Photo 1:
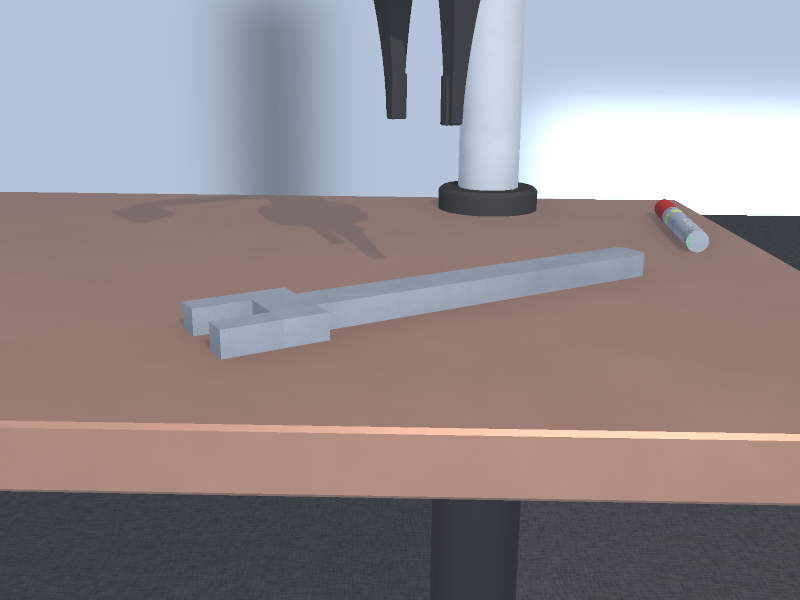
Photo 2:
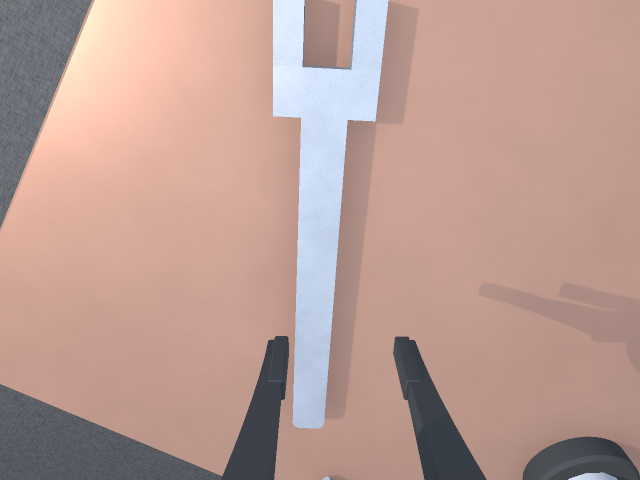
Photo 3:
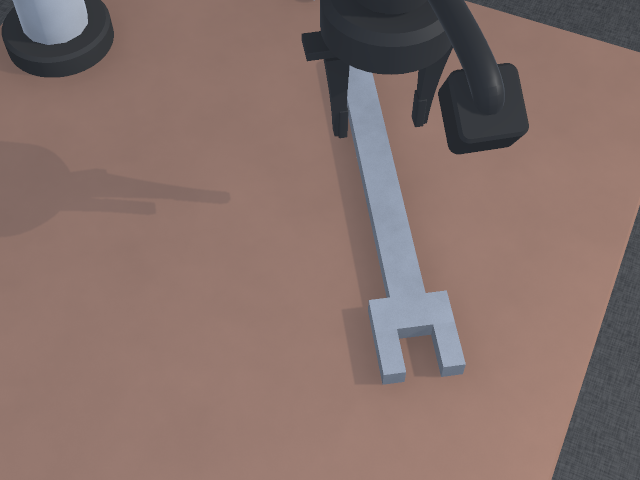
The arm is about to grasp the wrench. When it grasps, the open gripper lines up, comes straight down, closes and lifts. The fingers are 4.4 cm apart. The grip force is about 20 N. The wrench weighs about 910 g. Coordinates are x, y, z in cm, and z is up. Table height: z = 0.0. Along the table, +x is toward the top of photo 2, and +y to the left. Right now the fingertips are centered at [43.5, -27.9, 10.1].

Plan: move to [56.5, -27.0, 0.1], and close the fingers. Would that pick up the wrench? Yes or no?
No
